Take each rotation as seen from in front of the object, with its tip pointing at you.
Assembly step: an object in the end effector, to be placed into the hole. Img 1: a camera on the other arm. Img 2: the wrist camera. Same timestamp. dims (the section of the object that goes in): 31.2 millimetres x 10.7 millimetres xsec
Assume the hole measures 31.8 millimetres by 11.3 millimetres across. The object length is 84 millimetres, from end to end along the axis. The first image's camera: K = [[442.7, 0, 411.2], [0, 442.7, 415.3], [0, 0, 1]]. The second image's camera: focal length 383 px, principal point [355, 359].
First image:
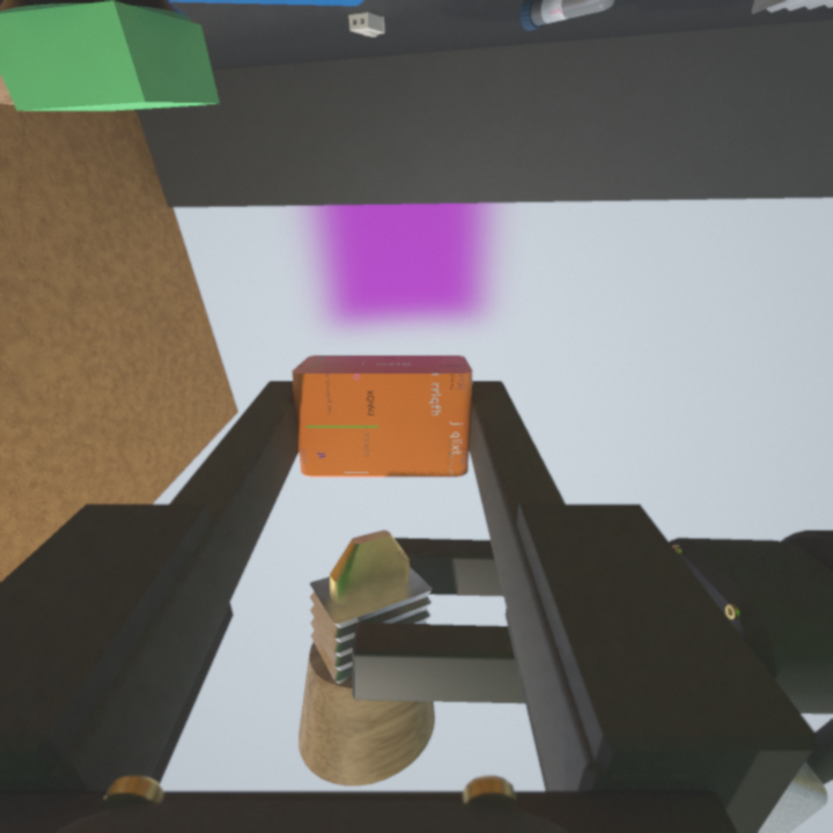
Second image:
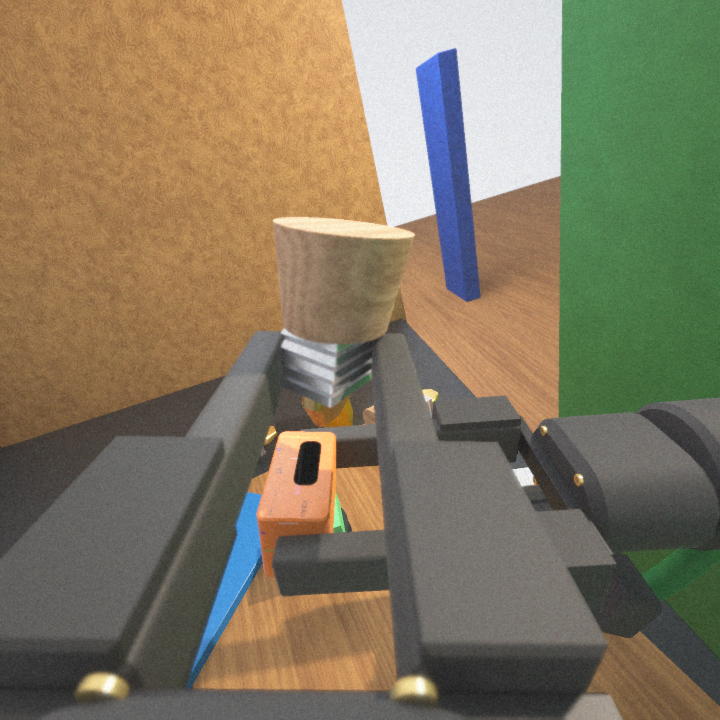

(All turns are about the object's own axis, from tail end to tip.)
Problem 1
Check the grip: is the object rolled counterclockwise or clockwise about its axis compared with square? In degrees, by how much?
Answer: 31° counterclockwise
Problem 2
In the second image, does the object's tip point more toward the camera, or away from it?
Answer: away
